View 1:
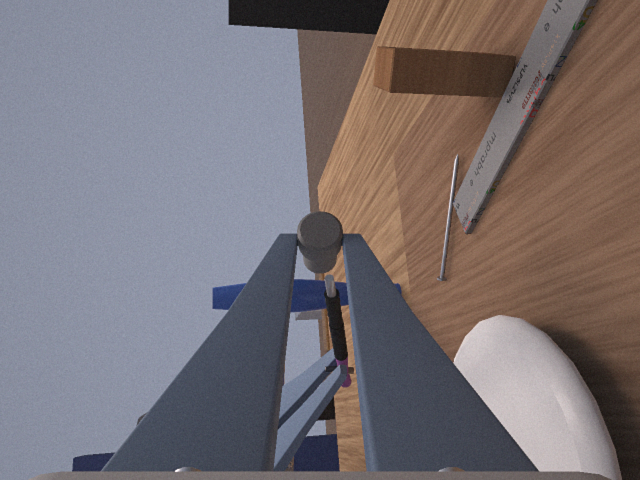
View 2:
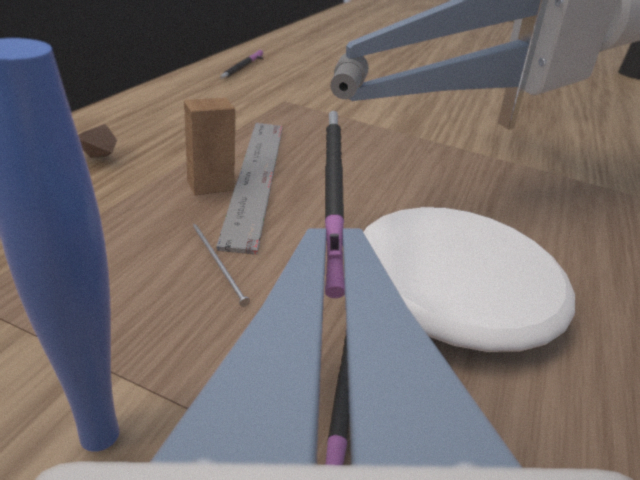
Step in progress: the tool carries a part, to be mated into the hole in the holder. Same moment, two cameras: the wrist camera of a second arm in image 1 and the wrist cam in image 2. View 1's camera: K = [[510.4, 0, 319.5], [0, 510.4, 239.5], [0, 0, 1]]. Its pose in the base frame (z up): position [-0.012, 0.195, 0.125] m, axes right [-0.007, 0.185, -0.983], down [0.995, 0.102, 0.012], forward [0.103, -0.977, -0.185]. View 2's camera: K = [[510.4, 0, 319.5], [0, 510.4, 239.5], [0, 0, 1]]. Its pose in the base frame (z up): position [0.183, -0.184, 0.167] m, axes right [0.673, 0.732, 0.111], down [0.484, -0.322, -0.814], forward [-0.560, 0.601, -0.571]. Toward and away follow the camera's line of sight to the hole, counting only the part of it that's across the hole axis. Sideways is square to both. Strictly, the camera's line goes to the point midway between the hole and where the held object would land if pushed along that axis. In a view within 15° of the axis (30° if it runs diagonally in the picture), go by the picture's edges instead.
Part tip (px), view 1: [329, 278]
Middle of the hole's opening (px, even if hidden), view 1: [320, 258]
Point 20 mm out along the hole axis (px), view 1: [320, 277]
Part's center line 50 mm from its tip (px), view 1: [338, 337]
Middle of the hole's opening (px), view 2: [343, 86]
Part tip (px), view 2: [333, 114]
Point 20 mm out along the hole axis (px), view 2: [333, 106]
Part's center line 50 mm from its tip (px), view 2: [334, 188]
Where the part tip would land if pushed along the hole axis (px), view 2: [343, 94]
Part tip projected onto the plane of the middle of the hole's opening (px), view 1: [330, 258]

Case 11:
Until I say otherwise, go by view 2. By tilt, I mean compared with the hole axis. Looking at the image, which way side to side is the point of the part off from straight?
Left

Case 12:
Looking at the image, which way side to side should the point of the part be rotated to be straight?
Right

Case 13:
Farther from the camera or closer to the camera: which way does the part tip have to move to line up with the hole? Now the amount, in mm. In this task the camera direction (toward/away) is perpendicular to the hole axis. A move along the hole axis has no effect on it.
Closer, 3.7 mm

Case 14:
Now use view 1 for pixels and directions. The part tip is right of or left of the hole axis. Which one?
Right

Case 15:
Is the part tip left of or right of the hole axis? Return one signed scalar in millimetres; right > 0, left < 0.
4.0
